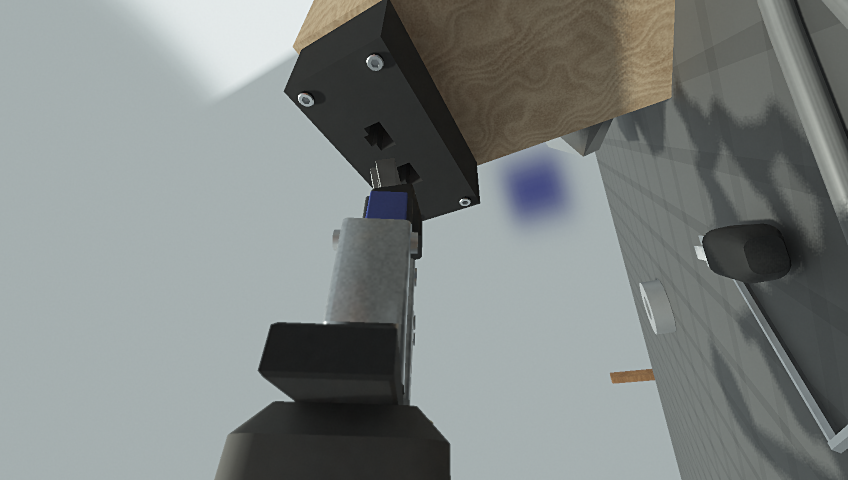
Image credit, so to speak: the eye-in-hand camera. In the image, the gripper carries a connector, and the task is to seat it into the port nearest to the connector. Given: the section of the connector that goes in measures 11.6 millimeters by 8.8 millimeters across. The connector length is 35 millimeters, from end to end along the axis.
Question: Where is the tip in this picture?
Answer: (385, 170)
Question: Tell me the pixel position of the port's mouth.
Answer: (380, 136)
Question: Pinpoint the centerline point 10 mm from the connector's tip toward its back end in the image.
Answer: (390, 190)
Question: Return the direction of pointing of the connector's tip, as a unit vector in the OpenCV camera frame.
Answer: [-0.22, -0.80, 0.56]
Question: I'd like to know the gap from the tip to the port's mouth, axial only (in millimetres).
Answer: 16.1
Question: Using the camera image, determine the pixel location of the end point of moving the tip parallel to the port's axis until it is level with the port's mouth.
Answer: (389, 141)
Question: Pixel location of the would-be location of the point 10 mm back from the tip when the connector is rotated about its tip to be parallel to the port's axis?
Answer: (383, 191)
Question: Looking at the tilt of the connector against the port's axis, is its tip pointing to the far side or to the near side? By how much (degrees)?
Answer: 3° to the far side
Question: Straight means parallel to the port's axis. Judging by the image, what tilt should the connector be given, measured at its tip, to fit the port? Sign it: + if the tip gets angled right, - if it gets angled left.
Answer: 14°
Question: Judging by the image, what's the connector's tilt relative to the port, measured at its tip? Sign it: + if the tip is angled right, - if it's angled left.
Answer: -14°
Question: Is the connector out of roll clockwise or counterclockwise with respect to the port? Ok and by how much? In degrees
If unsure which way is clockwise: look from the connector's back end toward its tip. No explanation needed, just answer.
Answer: 30° clockwise
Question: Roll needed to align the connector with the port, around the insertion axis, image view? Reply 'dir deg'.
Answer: ccw 30
